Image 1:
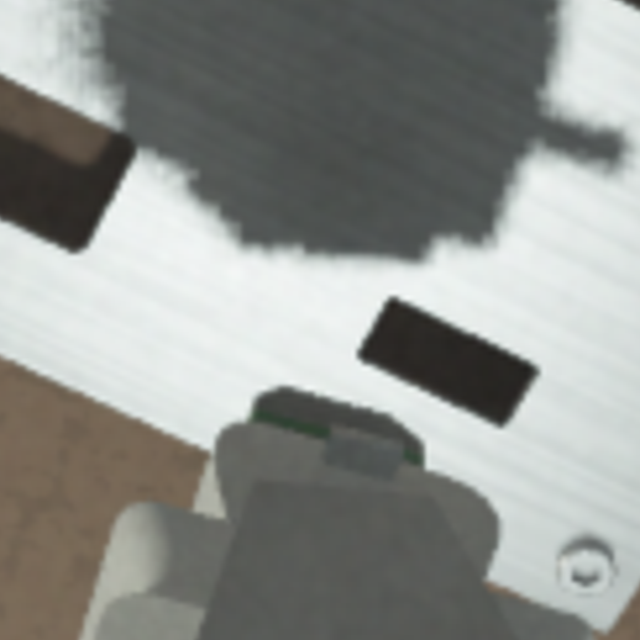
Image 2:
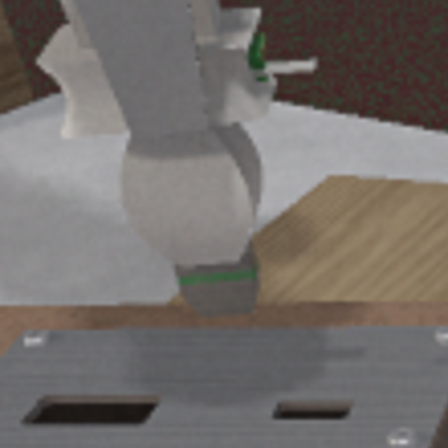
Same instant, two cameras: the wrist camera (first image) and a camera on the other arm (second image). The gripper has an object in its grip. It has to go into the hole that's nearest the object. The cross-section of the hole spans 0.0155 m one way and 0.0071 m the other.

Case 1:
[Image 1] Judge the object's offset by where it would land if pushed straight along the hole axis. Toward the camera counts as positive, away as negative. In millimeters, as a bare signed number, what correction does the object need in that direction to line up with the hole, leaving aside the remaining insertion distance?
-5.6

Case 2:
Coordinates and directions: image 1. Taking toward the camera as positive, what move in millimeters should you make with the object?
-5.6 mm

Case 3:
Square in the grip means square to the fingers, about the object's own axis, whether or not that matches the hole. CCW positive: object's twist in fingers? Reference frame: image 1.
-10.7°

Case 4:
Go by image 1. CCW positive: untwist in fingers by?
+10.7°

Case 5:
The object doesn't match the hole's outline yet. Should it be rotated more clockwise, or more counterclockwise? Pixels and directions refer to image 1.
It should be rotated more clockwise.

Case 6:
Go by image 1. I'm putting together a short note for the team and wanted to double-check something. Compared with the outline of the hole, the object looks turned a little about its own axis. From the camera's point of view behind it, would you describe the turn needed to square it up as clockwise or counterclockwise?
Clockwise

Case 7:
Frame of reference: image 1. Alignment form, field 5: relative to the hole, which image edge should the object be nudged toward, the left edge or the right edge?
Right edge

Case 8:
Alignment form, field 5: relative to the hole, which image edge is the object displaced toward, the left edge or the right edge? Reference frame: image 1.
Left edge
